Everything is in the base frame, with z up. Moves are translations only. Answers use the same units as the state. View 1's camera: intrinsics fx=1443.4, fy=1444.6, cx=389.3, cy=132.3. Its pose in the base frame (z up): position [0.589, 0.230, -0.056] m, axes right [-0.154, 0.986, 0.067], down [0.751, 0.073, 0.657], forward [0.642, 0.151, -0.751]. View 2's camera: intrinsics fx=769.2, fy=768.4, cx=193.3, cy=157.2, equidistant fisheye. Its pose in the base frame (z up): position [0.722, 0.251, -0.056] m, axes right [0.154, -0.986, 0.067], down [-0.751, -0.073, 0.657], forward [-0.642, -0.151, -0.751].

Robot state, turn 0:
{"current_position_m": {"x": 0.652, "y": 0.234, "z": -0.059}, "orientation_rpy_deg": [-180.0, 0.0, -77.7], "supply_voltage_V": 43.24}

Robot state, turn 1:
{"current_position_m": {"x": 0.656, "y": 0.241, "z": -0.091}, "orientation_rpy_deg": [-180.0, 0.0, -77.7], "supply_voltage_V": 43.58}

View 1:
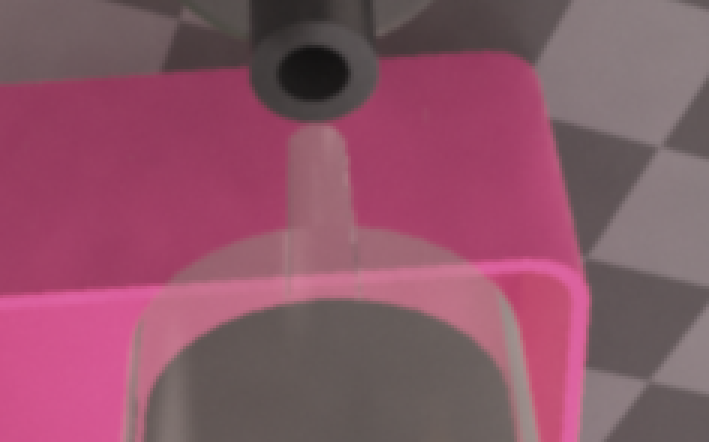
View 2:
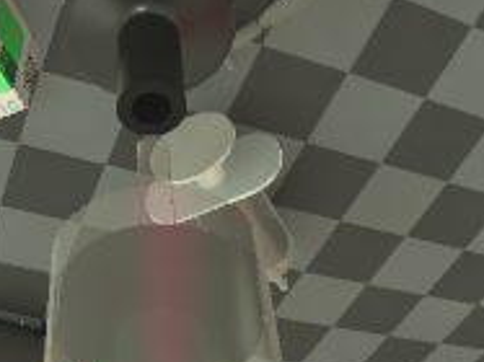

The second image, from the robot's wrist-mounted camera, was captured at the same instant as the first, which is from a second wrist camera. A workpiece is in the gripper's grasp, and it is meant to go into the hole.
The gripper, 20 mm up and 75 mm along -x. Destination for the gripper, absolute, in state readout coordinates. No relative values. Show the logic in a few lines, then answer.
Now at {"x": 0.656, "y": 0.241, "z": -0.091}
Move by {"x": -0.075, "y": 0.000, "z": 0.020}
x: 0.656 - 0.075 = 0.581
y: 0.241 + 0.000 = 0.241
z: -0.091 + 0.020 = -0.071
Answer: {"x": 0.581, "y": 0.241, "z": -0.071}
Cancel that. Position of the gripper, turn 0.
{"x": 0.652, "y": 0.234, "z": -0.059}
